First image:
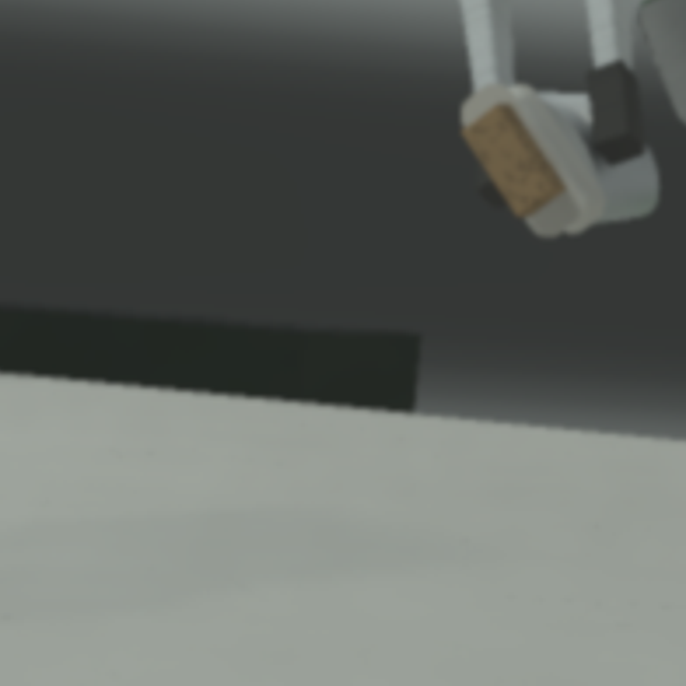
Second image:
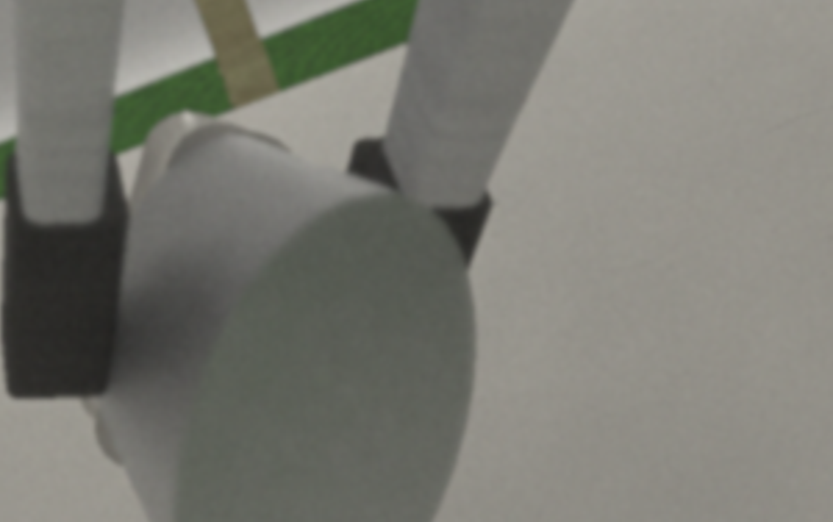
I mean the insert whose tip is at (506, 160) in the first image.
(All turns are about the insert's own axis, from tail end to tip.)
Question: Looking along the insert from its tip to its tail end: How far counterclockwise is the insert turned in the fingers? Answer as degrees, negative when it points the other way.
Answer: 16
